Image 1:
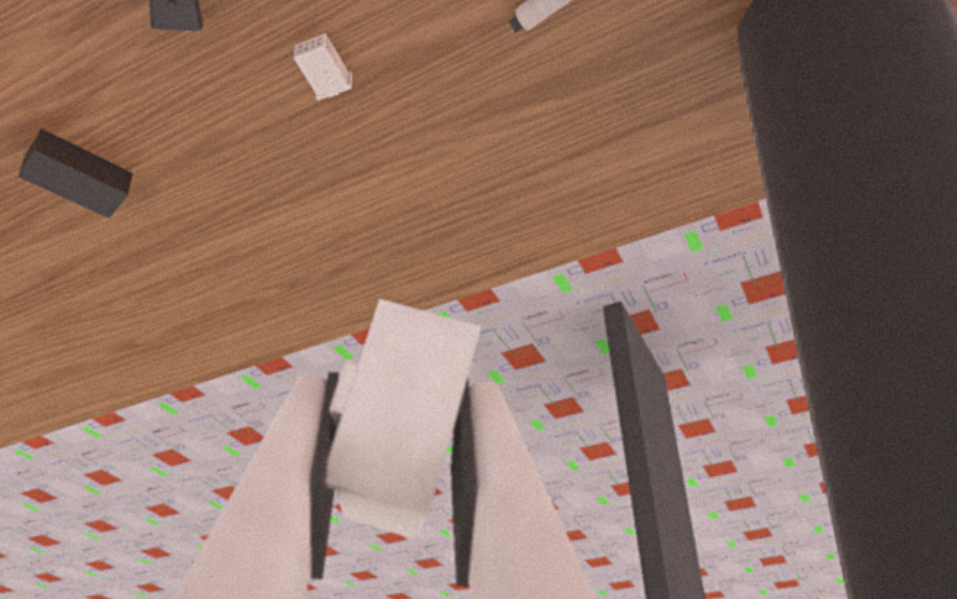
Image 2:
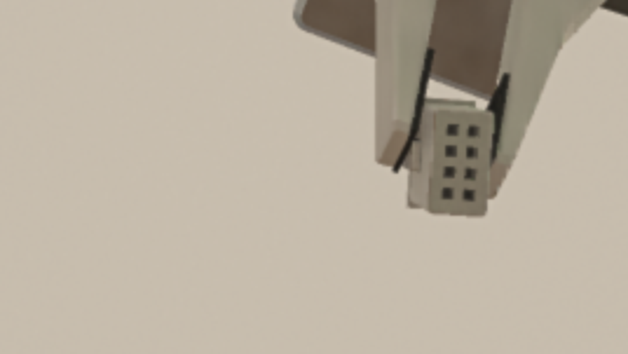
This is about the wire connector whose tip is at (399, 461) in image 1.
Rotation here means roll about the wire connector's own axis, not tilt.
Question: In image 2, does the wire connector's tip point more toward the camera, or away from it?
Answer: toward
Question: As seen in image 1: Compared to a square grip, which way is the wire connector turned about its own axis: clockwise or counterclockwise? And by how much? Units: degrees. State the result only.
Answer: clockwise, 14 degrees
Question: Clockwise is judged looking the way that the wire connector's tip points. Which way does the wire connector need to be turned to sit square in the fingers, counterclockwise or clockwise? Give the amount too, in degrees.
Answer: counterclockwise, 14 degrees
